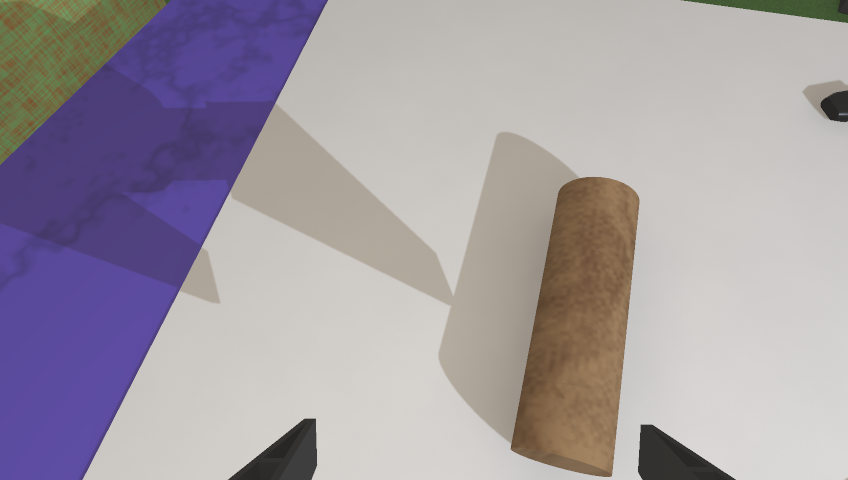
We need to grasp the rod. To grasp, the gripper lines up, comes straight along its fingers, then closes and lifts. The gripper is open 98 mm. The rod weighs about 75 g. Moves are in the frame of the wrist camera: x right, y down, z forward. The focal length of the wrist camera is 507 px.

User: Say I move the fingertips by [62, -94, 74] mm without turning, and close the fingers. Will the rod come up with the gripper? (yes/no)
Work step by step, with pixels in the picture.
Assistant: Open fingertips: [487, 171] and [707, 170]
Their height above the table: 34 mm
Way in: clear.
The fingers overlap it by 9 mm from their tips.
They meet a corner or a slope.
That's too steep for friction to hold.
Answer: no

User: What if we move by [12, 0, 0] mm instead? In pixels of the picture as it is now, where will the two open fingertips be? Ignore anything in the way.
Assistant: [353, 441] and [677, 448]
